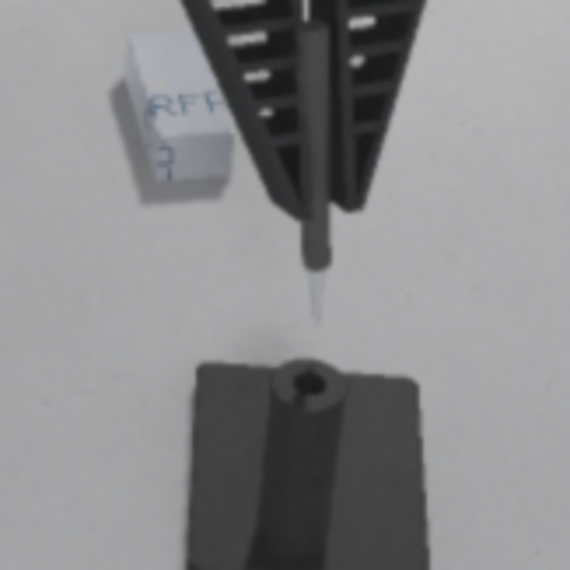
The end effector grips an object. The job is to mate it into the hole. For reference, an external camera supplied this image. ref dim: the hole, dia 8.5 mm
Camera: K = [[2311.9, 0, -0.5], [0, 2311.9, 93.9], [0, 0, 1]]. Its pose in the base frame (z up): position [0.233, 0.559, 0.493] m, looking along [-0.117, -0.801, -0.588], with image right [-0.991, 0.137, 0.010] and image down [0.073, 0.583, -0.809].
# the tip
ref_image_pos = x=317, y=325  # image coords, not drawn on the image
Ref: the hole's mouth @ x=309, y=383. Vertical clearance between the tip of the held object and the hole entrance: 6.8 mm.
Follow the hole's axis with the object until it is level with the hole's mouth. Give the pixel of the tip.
x=315, y=345
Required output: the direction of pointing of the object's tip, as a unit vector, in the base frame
[-0.11, -0.01, -0.99]
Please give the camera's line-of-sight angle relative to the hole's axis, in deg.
47°
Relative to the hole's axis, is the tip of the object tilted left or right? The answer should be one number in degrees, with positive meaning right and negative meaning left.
6
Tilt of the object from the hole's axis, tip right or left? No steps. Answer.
right
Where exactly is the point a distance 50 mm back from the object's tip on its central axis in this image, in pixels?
x=315, y=169
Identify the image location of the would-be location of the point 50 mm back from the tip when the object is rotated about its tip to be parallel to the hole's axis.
x=336, y=166
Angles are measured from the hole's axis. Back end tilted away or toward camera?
toward
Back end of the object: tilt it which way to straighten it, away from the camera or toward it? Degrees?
Away from the camera, 2°
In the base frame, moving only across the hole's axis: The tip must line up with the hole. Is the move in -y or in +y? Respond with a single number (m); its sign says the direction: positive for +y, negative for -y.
0.0132
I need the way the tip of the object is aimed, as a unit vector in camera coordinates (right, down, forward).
[0.09, 0.79, 0.60]
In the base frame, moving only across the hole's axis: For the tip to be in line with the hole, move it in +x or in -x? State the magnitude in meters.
+x, 0.0048 m
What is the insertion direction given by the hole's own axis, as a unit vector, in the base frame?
[0.00, 0.00, -1.00]
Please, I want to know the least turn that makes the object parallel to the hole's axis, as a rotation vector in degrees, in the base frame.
[0, -6, 0]
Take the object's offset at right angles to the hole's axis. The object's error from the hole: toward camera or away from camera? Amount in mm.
Away from camera, 14.0 mm.
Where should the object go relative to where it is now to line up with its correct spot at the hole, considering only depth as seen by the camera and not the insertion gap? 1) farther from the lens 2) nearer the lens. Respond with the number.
2
